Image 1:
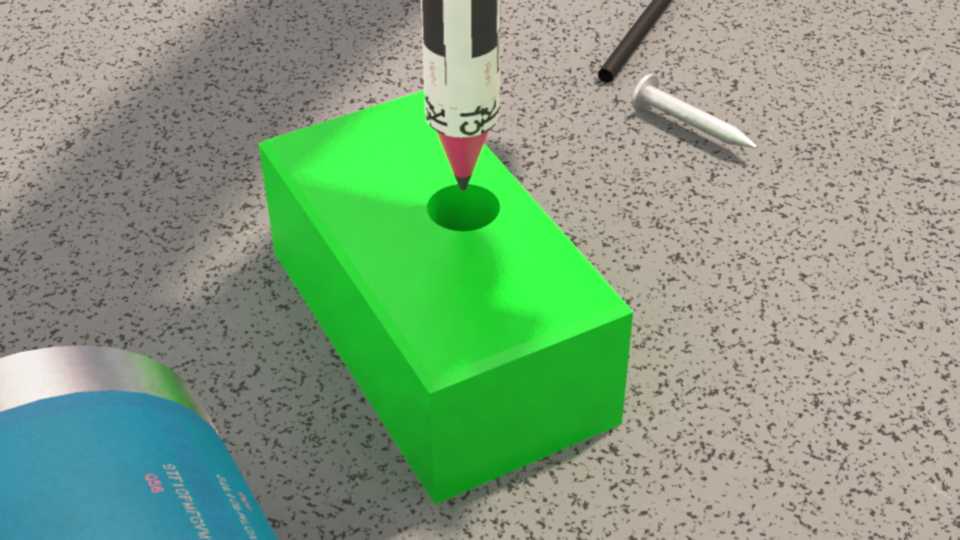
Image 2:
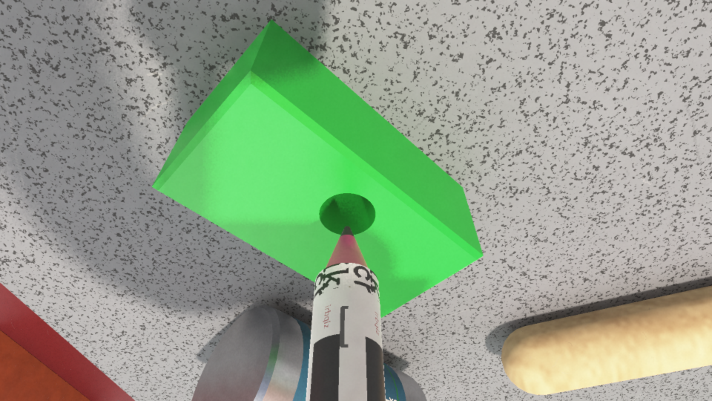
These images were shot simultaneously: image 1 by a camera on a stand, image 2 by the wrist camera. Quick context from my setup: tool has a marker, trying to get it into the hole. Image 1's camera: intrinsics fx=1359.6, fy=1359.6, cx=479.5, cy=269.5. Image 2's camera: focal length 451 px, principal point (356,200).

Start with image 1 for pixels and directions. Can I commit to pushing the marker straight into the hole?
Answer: Yes. It's lined up and straight, so guide it straight in.
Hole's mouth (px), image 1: (463,207)
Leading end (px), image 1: (463,188)
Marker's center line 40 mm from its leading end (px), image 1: (461,17)
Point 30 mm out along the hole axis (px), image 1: (461,85)
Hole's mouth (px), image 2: (347,215)
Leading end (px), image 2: (347,227)
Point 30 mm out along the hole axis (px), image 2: (346,308)
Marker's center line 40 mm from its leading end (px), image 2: (346,374)
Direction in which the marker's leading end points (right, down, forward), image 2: [-0.01, -0.64, 0.77]
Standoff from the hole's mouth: 4.9 mm
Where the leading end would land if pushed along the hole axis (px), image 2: (347,215)
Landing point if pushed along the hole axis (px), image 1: (463,207)
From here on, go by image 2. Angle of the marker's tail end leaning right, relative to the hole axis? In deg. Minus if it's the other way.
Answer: 0
